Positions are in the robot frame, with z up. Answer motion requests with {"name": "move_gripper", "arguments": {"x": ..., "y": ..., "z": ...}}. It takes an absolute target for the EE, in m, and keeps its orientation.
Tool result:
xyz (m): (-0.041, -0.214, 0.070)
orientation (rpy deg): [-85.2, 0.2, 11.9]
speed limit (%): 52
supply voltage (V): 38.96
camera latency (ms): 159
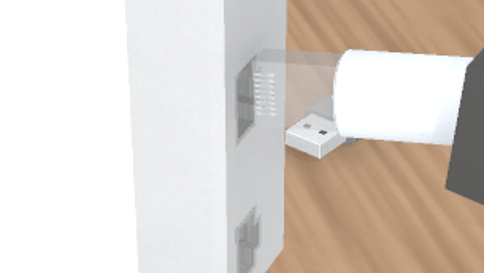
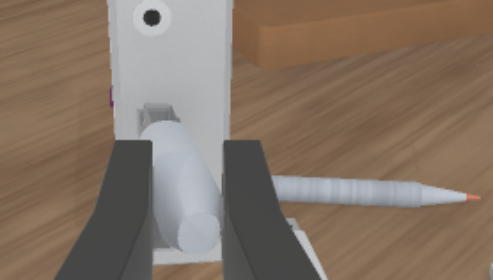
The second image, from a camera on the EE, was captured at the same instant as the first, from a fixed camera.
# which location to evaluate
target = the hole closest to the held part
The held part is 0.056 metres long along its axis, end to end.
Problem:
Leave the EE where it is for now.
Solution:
{"name": "move_gripper", "arguments": {"x": -0.041, "y": -0.214, "z": 0.070}}
